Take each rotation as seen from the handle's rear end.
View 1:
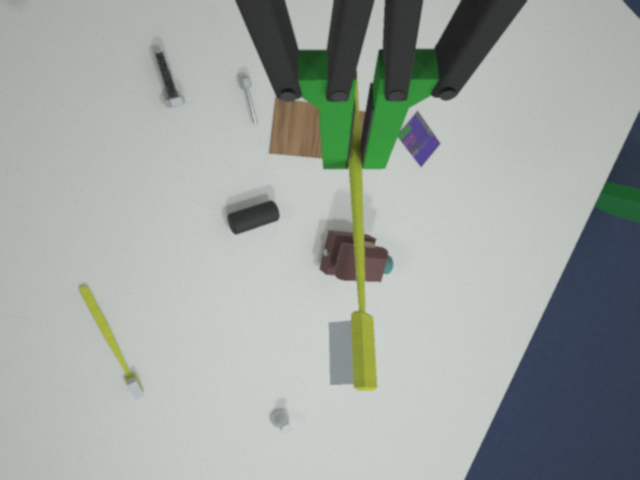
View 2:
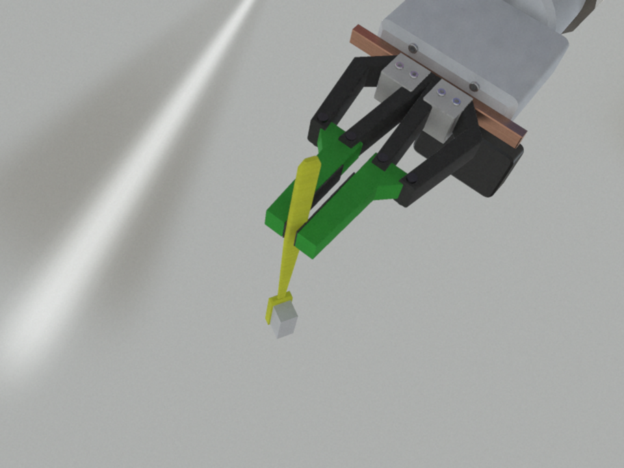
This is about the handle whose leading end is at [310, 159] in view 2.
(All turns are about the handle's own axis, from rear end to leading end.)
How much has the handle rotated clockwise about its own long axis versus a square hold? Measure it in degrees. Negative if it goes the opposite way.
-28
